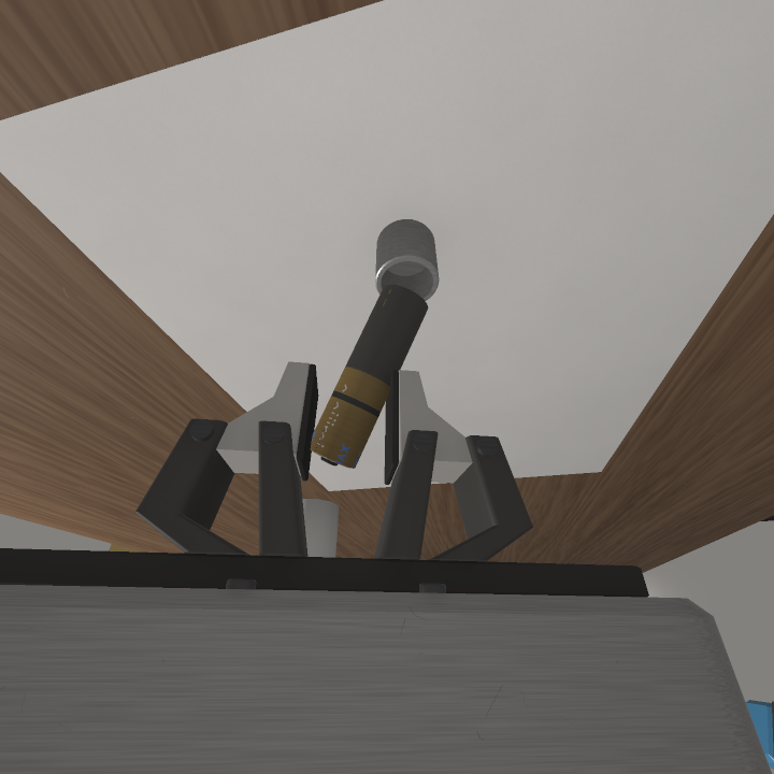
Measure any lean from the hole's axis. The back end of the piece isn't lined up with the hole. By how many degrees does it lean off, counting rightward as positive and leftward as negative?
-26°
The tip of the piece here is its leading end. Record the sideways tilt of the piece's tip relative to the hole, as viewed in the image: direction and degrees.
Right, 26°
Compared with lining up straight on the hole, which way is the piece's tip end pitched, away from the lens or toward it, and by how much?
Toward the lens, 24°
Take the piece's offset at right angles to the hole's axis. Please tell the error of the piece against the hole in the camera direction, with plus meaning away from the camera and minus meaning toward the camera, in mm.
+1.9 mm
